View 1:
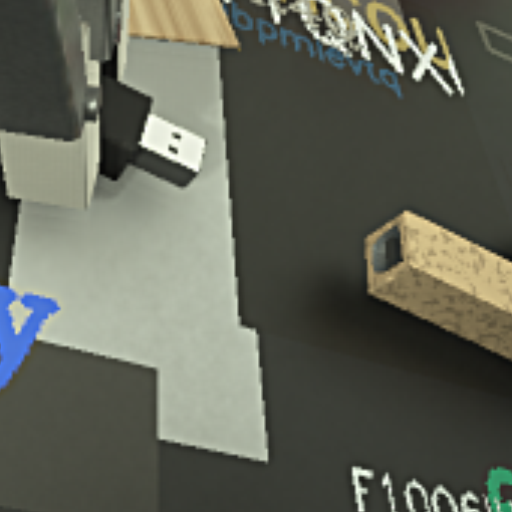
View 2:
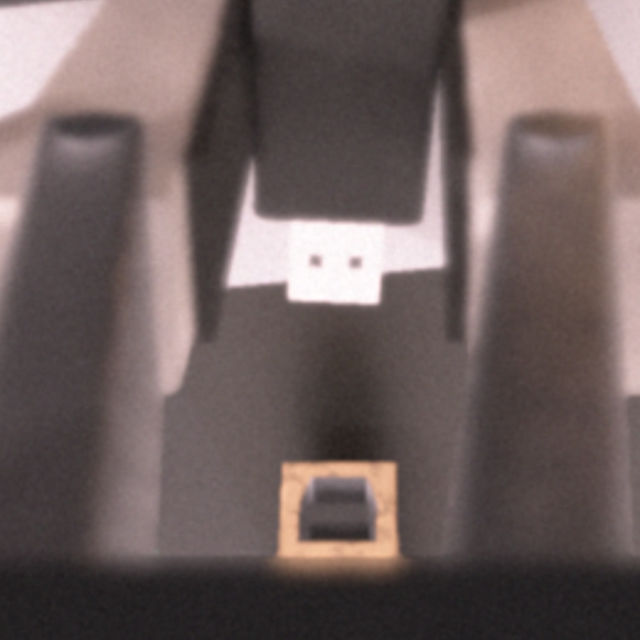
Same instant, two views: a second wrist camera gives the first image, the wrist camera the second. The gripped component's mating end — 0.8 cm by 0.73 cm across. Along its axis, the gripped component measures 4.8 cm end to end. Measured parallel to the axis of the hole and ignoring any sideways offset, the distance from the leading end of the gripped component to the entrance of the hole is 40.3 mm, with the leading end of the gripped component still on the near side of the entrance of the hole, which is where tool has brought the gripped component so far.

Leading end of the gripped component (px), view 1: (194, 167)
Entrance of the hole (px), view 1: (386, 251)
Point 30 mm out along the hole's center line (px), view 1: (251, 186)
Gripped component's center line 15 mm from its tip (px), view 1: (121, 132)
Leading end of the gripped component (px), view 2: (334, 271)
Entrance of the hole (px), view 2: (338, 509)
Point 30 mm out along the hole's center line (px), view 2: (327, 360)
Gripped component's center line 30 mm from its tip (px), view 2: (348, 28)
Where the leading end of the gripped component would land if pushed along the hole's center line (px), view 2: (347, 484)
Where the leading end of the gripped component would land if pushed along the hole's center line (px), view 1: (375, 253)
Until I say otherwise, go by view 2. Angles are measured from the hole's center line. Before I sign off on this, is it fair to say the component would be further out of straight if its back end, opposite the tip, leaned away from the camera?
Yes
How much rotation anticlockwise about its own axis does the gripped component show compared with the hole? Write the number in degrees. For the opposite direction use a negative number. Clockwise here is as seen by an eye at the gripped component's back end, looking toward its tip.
0
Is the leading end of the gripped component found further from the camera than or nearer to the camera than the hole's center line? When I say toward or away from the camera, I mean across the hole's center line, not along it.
Further
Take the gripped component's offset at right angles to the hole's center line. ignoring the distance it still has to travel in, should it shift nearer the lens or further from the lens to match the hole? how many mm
nearer the lens, 2.9 mm
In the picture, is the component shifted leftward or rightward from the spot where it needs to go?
It's shifted rightward.
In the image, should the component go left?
Yes
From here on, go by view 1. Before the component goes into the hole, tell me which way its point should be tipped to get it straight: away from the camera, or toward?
Away
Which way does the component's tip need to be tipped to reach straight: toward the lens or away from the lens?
Away from the lens, by 6°.
